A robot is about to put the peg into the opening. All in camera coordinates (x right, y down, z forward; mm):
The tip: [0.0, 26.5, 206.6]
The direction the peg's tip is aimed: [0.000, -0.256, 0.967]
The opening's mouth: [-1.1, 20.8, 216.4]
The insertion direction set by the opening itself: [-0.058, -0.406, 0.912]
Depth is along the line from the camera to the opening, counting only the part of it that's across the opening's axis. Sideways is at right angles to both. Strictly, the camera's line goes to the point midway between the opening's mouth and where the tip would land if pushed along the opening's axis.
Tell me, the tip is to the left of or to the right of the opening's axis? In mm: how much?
Right, 0.3 mm
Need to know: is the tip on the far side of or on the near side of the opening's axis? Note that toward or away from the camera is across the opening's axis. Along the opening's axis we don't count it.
Far side
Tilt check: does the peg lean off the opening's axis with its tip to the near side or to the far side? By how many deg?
Far side, 9°
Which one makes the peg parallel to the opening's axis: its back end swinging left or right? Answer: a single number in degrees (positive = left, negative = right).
-2
